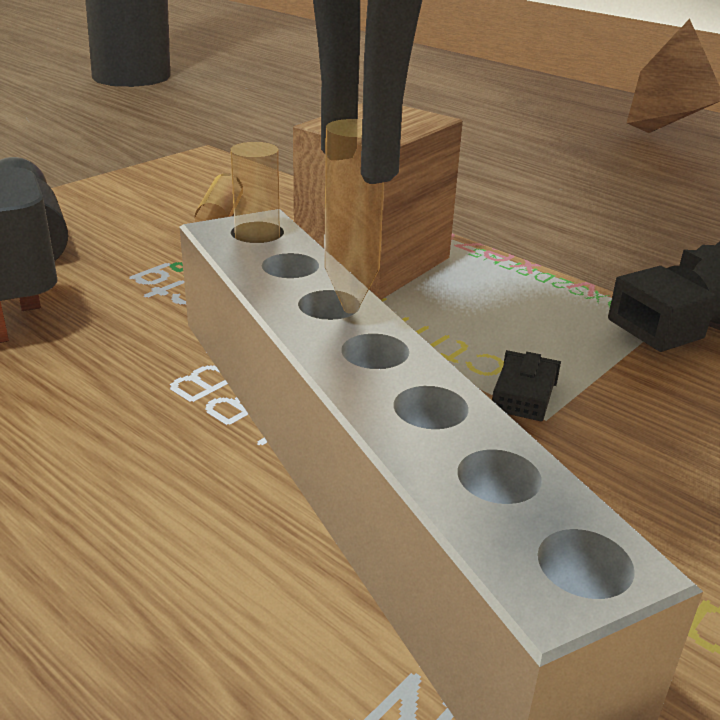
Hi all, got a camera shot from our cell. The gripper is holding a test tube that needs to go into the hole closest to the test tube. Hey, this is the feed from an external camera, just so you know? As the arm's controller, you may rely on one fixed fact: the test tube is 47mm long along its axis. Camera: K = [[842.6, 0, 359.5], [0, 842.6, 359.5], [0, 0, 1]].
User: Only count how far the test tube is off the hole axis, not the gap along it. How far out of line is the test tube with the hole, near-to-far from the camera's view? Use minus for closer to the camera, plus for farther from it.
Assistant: -5.3 mm
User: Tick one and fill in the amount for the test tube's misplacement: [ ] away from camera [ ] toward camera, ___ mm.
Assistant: Toward camera, 5.3 mm
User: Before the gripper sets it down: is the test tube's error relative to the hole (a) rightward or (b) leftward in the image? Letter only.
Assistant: a
